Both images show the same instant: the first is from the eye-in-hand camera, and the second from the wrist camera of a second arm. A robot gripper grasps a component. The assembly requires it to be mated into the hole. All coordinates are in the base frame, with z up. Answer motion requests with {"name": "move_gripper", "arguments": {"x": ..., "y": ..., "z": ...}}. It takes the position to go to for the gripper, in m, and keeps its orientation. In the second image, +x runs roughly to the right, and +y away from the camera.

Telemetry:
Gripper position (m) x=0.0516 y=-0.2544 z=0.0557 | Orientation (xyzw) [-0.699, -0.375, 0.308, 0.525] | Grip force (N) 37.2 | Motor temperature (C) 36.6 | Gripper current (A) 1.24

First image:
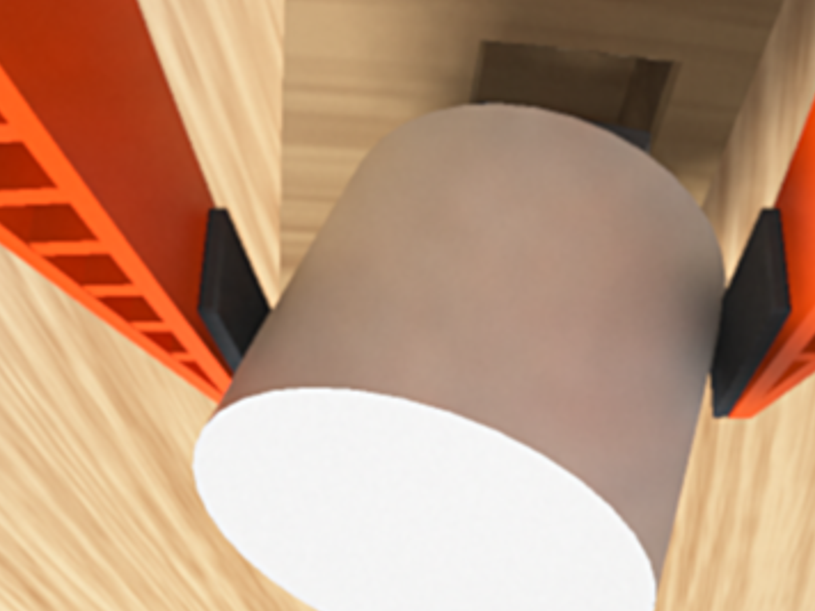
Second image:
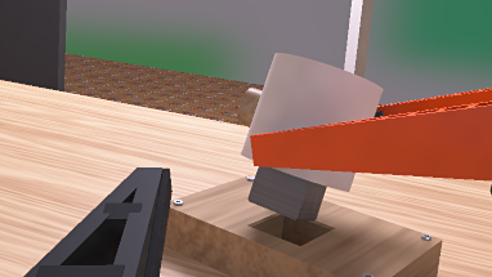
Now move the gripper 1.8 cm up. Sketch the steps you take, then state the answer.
Now at x=0.0516 y=-0.2544 z=0.0557
Move by x=0.0000 y=0.0000 z=0.0180
x: 0.0516 + 0.0000 = 0.0516
y: -0.2544 + 0.0000 = -0.2544
z: 0.0557 + 0.0180 = 0.0737
Answer: {"name": "move_gripper", "arguments": {"x": 0.0516, "y": -0.2544, "z": 0.0737}}

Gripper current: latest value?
1.24 A
